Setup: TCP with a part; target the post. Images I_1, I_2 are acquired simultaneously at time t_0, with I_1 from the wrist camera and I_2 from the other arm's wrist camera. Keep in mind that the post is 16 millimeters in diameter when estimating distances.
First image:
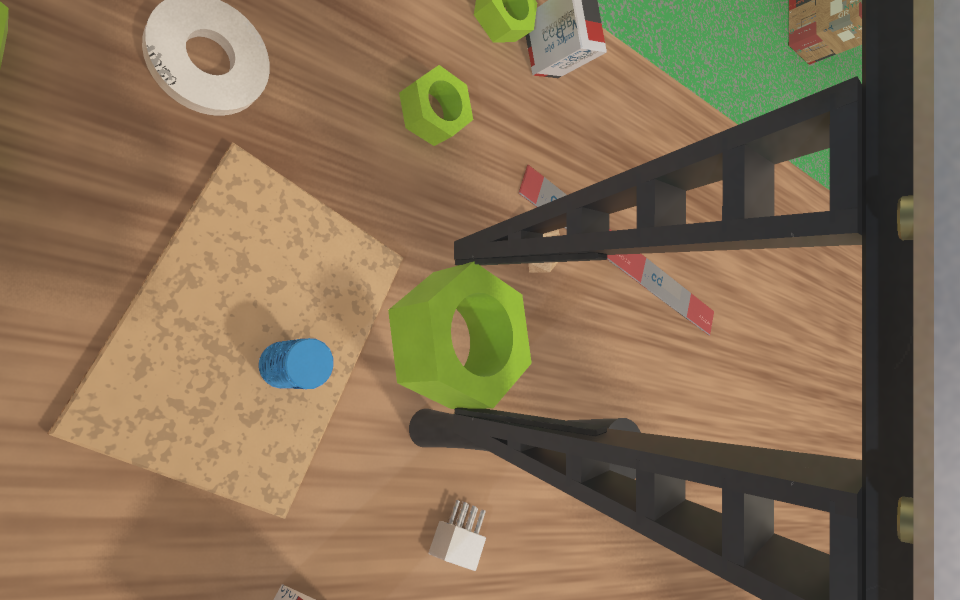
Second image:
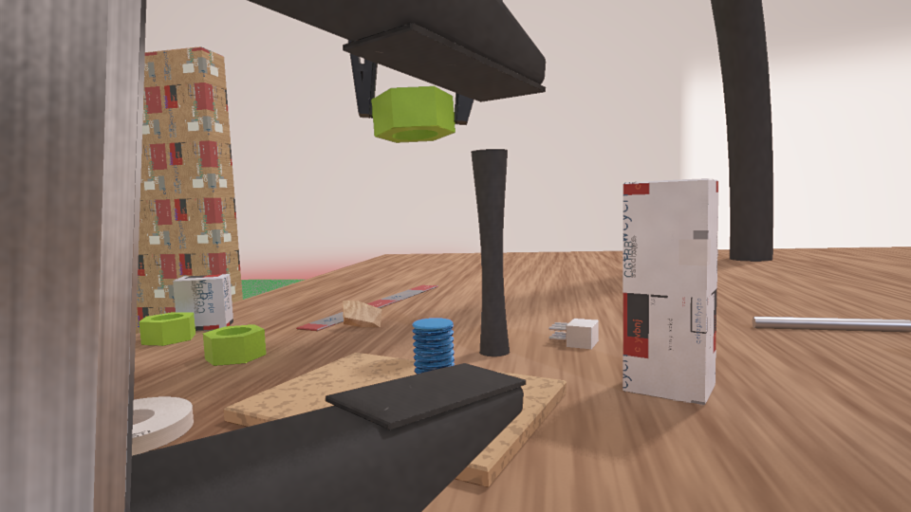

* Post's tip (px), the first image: (310, 363)
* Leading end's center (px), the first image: (440, 340)
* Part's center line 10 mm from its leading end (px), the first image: (471, 336)
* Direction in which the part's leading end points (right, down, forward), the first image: [-0.67, 0.14, 0.73]
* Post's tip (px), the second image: (432, 322)
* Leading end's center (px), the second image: (415, 135)
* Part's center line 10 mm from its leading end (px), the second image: (413, 107)
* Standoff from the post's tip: 69.5 mm
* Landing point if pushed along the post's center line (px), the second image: (422, 322)
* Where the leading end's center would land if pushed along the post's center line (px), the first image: (311, 351)

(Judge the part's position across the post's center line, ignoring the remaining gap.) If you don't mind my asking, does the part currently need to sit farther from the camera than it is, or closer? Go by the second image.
closer

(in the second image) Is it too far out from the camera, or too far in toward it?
Too far out from the camera, 0.7 mm.

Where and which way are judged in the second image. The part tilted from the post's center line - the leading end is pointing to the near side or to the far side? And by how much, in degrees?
Near side, 5°

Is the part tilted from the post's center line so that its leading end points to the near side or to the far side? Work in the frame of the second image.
Near side
